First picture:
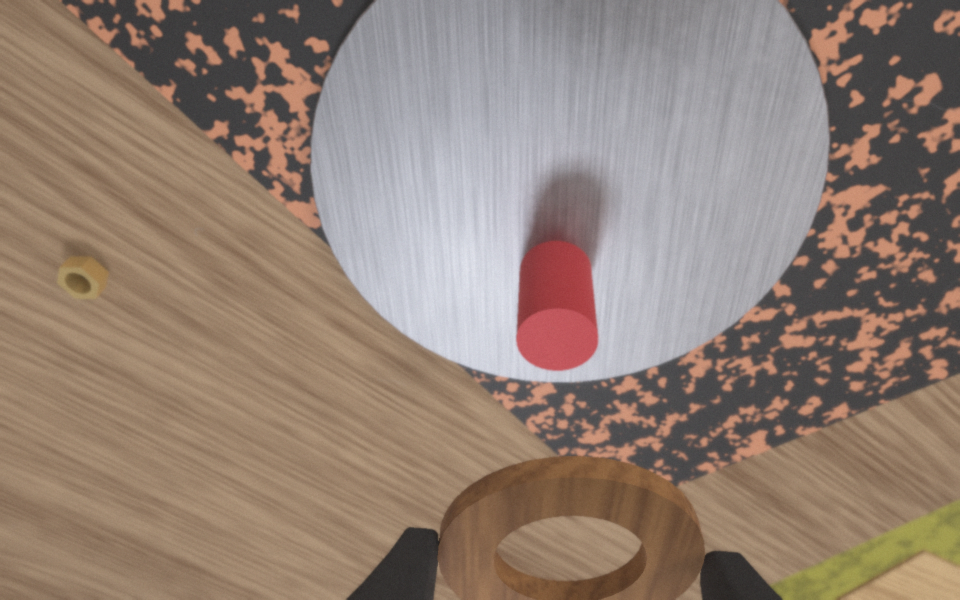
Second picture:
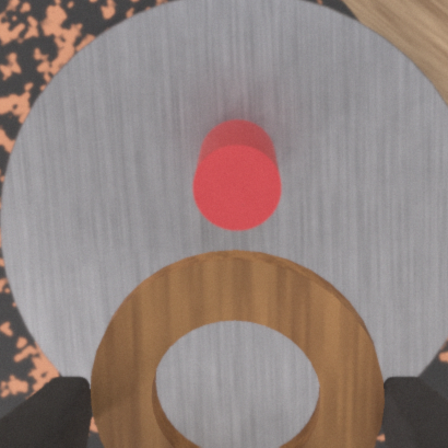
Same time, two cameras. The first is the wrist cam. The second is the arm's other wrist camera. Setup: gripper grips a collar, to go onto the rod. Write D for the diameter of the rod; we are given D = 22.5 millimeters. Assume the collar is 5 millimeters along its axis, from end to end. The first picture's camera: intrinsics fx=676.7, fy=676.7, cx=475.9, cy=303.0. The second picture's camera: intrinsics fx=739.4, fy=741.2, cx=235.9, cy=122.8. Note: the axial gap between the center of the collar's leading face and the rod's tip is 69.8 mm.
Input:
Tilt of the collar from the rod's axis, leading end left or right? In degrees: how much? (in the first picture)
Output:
3° left
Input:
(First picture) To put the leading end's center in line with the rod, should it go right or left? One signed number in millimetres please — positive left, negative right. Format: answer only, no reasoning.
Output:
1.0
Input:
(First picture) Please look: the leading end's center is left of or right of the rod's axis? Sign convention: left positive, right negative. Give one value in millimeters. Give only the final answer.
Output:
-1.0
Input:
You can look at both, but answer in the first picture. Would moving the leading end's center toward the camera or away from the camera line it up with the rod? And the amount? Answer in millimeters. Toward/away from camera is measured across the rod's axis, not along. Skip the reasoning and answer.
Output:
12.5 mm away
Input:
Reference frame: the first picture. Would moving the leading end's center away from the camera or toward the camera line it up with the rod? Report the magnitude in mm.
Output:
12.5 mm away
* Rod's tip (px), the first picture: (557, 340)
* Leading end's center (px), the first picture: (567, 539)
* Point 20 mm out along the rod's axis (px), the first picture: (558, 393)
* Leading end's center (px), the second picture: (237, 383)
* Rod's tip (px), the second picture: (237, 188)
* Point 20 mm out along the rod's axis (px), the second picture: (236, 213)
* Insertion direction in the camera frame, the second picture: [0.01, -0.19, 0.98]
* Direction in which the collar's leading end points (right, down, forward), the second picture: [0.05, -0.21, 0.98]
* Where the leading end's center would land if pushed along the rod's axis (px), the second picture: (238, 235)
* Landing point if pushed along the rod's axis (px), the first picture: (559, 304)
